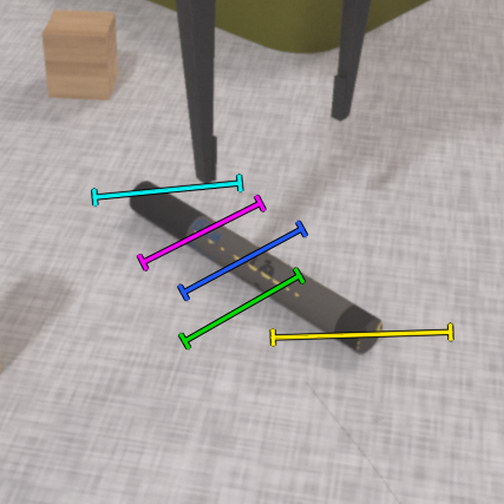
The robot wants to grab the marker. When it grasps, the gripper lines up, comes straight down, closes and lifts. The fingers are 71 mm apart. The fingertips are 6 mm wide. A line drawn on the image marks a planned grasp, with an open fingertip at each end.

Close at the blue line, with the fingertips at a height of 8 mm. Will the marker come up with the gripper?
Yes.
